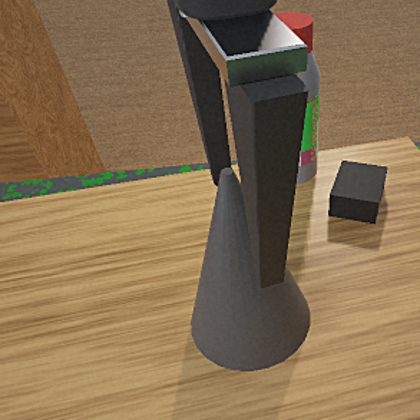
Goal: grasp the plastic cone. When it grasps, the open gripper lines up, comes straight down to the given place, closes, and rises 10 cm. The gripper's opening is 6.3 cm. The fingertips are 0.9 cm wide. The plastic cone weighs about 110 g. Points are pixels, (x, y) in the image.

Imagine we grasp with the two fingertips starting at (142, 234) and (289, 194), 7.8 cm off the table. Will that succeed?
Yes.
